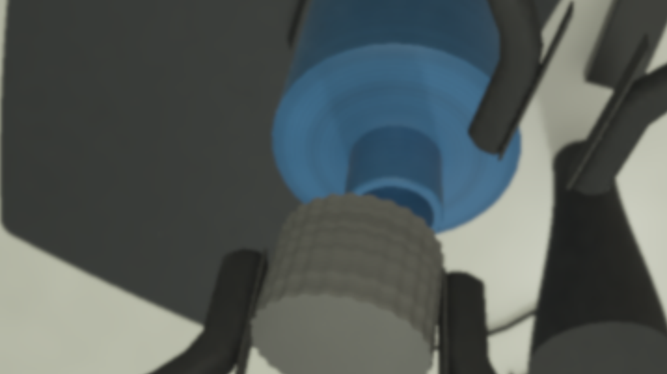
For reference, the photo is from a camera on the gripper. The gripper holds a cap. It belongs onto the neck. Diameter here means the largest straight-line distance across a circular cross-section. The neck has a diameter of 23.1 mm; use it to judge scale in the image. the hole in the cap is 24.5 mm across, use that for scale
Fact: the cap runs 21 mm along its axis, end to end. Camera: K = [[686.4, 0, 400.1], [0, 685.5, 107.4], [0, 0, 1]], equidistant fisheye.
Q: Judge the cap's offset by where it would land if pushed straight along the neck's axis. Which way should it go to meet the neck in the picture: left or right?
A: Right
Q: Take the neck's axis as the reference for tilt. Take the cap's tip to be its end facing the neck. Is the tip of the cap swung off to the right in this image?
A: Yes.
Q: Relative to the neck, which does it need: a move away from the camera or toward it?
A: away
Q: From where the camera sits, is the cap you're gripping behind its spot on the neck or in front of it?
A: In front
